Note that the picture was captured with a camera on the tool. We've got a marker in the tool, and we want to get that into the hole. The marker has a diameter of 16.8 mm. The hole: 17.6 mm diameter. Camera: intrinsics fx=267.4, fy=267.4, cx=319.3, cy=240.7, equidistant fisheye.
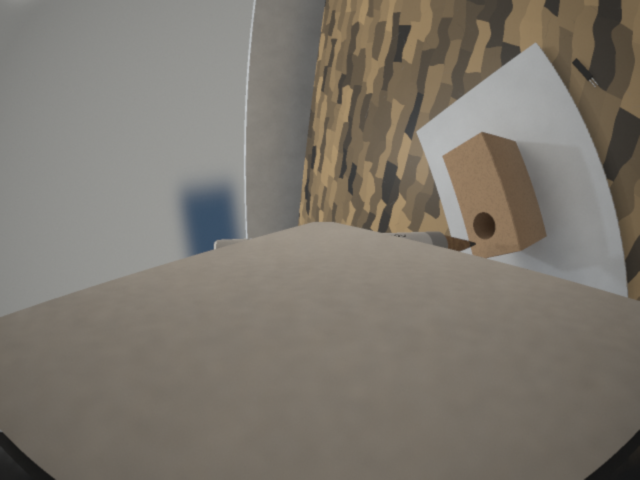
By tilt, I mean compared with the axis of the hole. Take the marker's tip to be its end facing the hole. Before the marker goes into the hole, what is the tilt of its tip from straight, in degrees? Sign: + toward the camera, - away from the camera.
+5.5°
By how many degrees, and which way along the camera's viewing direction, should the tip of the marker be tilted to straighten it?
5.5° away from the camera
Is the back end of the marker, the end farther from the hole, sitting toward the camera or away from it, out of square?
Away from it
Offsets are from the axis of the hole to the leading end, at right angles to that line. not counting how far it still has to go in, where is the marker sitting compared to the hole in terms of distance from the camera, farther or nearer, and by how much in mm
farther, 4 mm
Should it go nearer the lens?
Yes
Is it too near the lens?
No
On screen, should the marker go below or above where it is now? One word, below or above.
above
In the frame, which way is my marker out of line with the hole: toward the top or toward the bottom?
bottom
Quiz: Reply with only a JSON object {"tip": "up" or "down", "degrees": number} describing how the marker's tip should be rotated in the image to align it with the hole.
{"tip": "up", "degrees": 8.4}
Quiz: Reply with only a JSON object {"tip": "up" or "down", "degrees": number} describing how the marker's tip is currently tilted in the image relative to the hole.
{"tip": "down", "degrees": 8.4}
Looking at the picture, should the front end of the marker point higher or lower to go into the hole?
higher
